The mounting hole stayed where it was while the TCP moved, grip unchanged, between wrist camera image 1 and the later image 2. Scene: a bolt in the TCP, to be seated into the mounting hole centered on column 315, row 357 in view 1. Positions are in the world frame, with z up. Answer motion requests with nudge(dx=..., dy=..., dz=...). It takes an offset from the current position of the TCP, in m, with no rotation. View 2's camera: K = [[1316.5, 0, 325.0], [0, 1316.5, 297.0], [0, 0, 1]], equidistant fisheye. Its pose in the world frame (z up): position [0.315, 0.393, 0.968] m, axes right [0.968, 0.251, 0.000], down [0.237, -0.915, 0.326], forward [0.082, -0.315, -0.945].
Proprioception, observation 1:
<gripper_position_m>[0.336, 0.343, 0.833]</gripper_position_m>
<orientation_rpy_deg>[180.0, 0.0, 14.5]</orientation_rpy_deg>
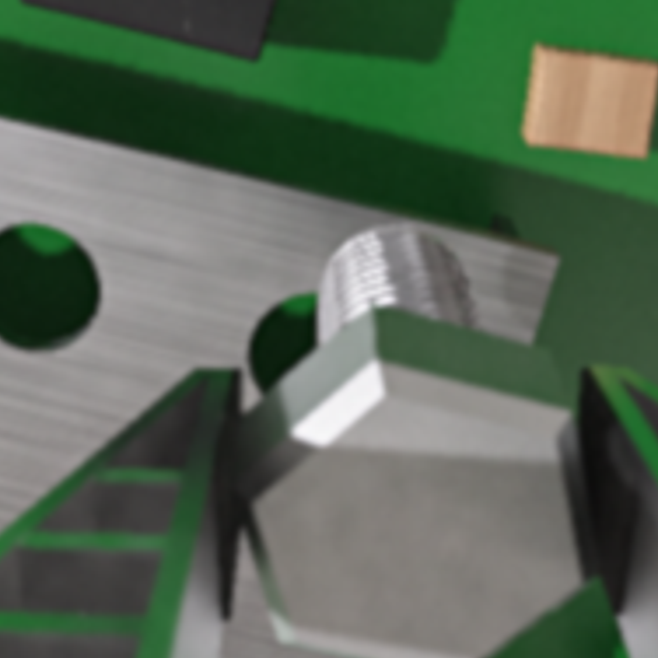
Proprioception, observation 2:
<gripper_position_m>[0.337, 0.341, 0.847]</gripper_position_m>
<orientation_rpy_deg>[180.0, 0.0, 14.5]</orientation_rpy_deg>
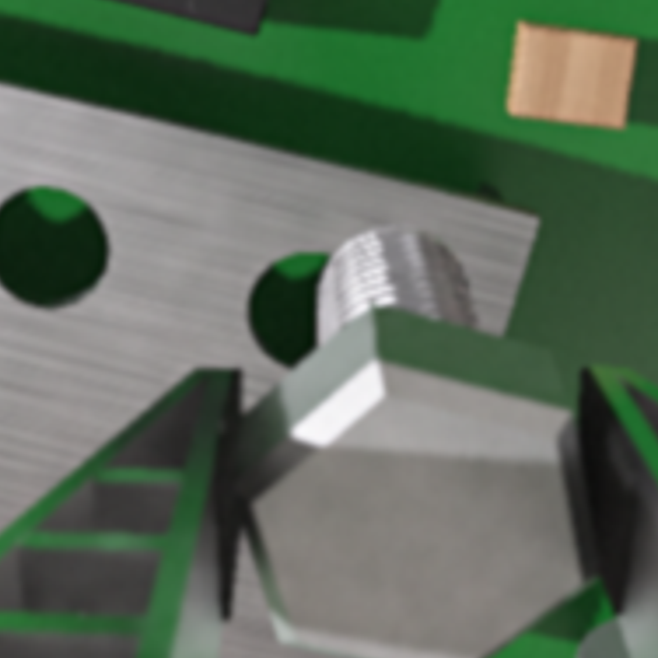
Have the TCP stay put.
nudge(dx=0.000, dy=0.000, dz=0.000)
